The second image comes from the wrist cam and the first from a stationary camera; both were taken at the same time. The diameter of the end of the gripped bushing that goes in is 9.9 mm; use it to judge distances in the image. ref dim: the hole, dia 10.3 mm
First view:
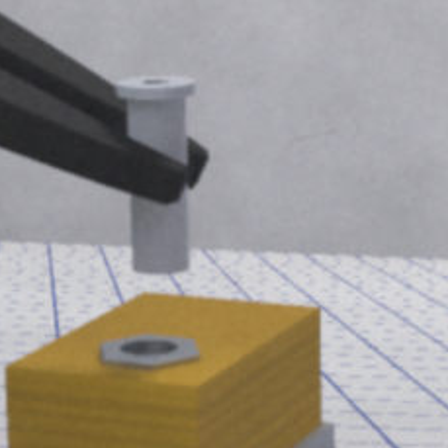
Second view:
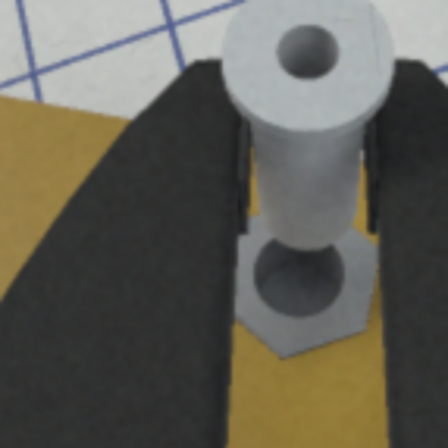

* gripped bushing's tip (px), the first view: (160, 268)
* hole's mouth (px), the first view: (149, 347)
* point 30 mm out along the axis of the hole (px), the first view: (144, 178)
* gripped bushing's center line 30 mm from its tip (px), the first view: (156, 96)
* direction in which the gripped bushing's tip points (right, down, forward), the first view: [0.03, 0.98, 0.19]
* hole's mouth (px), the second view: (298, 273)
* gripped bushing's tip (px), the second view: (307, 203)
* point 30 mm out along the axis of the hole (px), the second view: (296, 169)
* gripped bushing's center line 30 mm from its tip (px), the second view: (307, 66)
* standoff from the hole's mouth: 15 mm
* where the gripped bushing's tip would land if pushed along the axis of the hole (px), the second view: (307, 250)
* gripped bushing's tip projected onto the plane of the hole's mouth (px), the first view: (163, 349)
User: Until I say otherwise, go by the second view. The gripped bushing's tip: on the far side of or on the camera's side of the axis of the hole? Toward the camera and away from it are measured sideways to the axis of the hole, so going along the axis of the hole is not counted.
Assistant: far side
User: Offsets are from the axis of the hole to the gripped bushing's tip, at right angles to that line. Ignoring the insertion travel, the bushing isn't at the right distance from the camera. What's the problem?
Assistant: It's too far from the camera.
